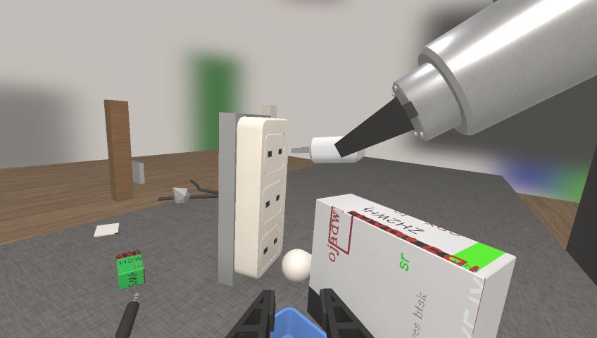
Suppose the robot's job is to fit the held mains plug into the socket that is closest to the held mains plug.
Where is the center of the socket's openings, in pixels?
[275, 152]
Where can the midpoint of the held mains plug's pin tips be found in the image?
[297, 149]
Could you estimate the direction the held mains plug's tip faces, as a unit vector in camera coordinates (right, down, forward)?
[-0.92, 0.00, 0.39]
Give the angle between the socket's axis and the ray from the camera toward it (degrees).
65
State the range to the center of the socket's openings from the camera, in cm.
23.9 cm
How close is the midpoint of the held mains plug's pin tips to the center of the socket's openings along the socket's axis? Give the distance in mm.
21.9 mm
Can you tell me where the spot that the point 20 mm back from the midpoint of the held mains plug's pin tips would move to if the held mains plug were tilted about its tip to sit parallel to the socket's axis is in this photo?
[319, 152]
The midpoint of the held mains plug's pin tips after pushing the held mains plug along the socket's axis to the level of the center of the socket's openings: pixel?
[275, 147]
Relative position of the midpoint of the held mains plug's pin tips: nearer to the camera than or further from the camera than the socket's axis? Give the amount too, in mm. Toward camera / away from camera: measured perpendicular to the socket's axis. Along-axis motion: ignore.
0.8 mm nearer
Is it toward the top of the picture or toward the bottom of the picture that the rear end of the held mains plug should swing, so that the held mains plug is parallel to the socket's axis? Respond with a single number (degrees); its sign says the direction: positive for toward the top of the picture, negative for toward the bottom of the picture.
-7
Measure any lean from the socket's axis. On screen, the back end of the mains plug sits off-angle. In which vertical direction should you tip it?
Down
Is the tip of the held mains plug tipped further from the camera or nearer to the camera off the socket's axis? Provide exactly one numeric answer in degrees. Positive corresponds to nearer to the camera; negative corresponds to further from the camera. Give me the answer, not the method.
-4
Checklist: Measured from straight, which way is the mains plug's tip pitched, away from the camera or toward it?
The tip is pitched 4° away from the camera.
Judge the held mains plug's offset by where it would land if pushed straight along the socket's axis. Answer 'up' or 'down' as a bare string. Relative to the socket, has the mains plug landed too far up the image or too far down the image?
up
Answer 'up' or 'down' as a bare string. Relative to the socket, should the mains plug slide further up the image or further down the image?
down
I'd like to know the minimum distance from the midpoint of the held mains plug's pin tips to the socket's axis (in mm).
5.1
